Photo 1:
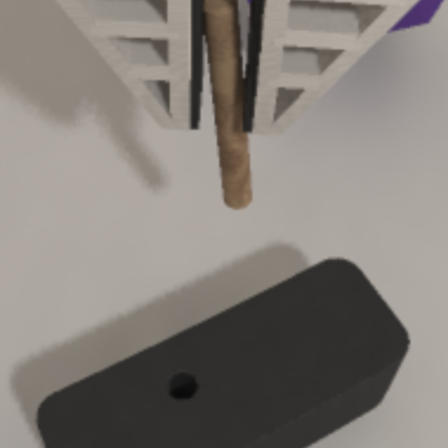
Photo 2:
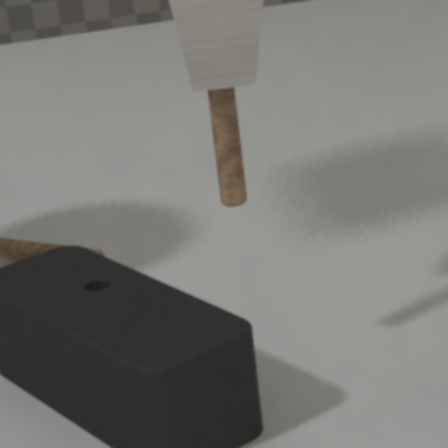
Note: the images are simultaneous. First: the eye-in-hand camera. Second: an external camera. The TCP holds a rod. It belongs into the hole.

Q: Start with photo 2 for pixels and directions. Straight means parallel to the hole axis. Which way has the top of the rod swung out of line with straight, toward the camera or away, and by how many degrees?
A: Away from the camera, 6°
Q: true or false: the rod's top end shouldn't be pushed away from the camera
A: true
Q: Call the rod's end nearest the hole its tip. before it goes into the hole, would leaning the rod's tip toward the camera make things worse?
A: yes
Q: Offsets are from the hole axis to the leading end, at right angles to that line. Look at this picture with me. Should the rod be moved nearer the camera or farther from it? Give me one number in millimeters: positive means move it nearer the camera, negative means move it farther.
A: -9 mm
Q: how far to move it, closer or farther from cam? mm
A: farther, 9 mm
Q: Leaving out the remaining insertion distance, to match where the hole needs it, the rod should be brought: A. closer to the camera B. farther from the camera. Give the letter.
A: B
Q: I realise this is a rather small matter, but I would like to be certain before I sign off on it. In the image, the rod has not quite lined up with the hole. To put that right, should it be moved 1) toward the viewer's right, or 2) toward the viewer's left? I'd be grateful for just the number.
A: 2
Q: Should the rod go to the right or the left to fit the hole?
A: It should go to the left.
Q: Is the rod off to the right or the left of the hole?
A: It's off to the right.
